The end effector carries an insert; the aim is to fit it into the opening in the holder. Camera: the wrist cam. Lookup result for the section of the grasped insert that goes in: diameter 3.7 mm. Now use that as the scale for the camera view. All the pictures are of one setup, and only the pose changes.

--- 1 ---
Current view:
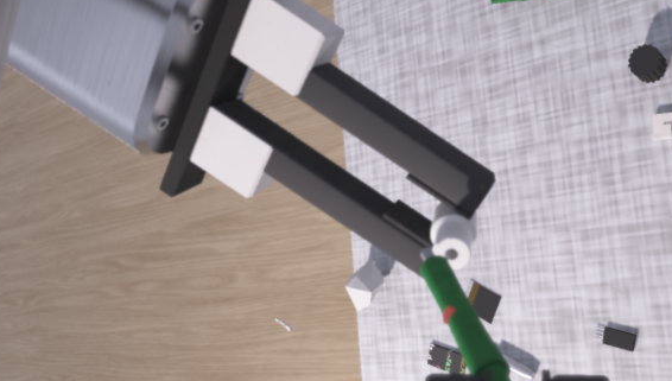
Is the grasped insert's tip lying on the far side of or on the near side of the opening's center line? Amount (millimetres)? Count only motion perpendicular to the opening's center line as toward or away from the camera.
near side, 1 mm

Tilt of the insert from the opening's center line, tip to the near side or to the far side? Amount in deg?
far side, 5 degrees

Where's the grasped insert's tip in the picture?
(426, 252)

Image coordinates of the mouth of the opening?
(451, 254)

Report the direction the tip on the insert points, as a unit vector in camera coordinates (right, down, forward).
[-0.34, -0.42, 0.84]

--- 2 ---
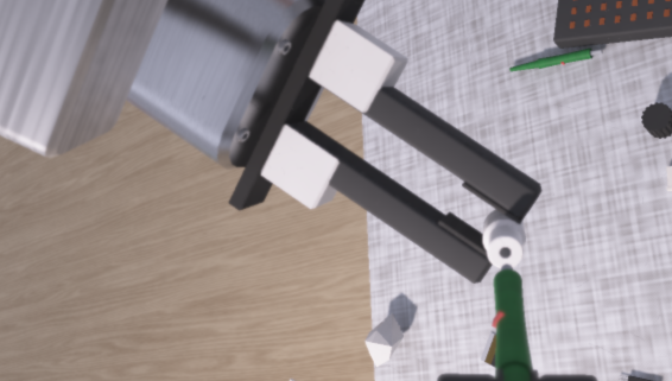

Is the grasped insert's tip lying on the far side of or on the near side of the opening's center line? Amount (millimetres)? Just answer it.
0 mm

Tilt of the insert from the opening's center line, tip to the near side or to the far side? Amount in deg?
0 degrees

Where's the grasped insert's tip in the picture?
(506, 268)

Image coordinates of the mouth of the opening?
(505, 252)

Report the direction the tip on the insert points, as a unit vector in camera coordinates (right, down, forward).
[0.02, -0.33, 0.94]

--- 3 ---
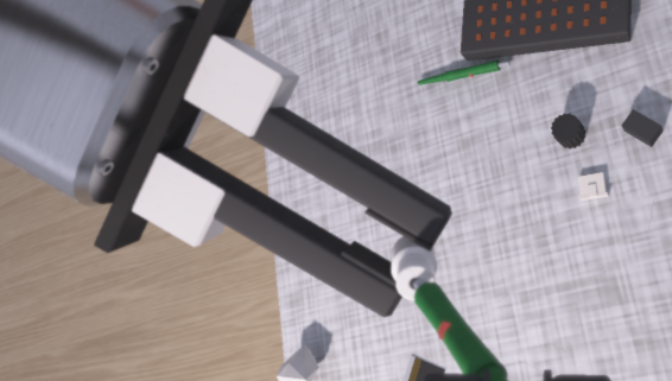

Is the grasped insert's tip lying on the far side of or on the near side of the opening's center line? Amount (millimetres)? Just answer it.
0 mm

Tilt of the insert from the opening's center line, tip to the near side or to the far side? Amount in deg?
far side, 1 degree

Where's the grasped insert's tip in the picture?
(419, 283)

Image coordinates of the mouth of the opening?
(415, 283)

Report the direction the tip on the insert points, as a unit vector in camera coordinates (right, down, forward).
[-0.37, -0.26, 0.89]

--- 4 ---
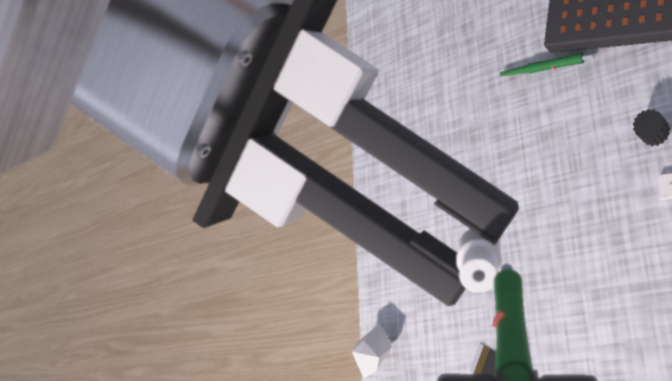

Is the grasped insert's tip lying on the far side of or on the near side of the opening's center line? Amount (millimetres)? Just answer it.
near side, 2 mm

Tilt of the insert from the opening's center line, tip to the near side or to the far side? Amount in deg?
0 degrees

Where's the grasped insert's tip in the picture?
(506, 268)

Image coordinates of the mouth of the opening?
(478, 275)

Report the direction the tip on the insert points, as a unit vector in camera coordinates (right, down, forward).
[0.02, -0.33, 0.94]

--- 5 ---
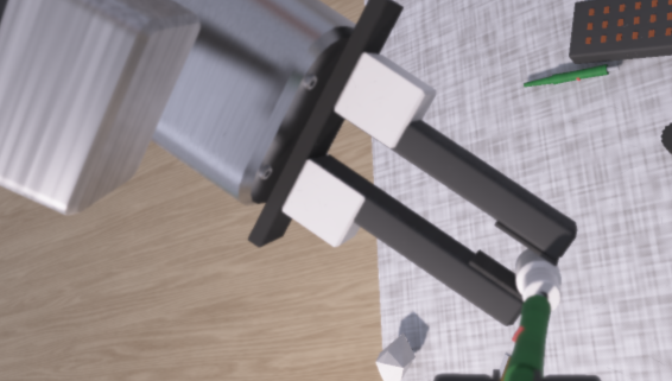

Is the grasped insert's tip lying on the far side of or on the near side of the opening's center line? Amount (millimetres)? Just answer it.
0 mm

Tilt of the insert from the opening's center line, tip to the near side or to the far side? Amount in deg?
far side, 10 degrees

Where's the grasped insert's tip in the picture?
(538, 298)

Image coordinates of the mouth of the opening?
(542, 297)

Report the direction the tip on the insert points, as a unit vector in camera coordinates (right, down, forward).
[0.17, -0.18, 0.97]

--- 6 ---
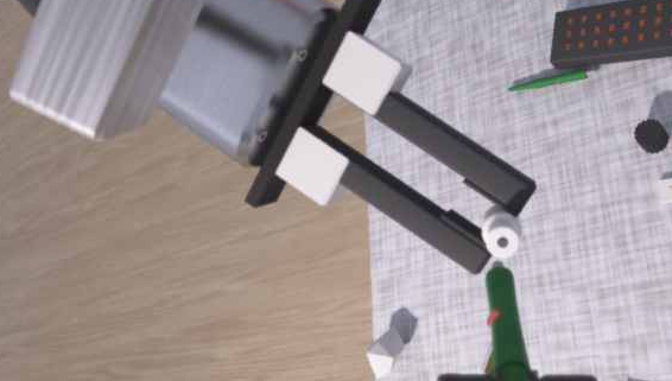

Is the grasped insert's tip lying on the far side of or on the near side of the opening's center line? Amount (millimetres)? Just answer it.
near side, 2 mm

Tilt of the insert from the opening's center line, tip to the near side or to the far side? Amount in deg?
near side, 4 degrees

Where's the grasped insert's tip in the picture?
(497, 265)

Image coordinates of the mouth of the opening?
(503, 242)

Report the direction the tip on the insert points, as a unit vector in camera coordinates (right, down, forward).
[-0.02, -0.35, 0.94]

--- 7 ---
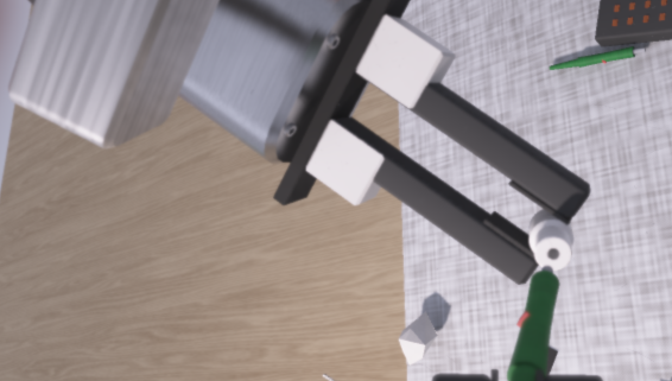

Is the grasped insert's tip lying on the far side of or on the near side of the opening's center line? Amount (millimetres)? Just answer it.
far side, 1 mm

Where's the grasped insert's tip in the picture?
(547, 270)

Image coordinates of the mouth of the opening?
(553, 253)

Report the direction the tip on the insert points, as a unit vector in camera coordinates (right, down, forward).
[0.21, -0.33, 0.92]

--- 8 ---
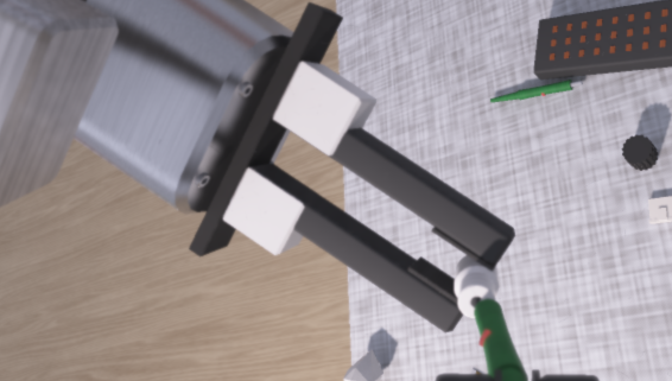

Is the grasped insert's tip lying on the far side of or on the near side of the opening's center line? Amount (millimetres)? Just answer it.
0 mm

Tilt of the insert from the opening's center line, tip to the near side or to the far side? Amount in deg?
far side, 8 degrees

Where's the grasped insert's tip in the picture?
(485, 302)

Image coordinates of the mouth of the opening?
(476, 302)

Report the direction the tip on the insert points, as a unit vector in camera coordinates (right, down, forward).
[-0.08, -0.15, 0.99]
